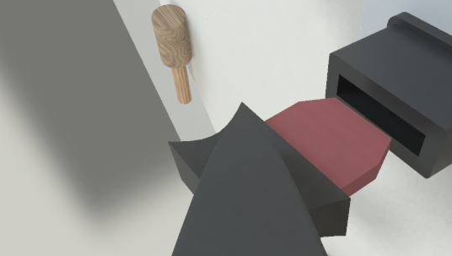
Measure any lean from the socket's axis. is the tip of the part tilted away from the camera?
no
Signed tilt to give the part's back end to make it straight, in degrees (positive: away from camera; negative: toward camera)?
-2°
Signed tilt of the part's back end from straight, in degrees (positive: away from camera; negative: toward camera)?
+2°
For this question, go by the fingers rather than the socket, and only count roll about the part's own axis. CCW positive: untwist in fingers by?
-4°
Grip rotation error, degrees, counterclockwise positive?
+4°
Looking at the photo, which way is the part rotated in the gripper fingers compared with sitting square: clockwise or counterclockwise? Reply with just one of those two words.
counterclockwise
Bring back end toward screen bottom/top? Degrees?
Toward screen top, 3°
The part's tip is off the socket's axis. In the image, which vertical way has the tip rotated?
Up
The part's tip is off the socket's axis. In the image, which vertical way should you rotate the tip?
Down
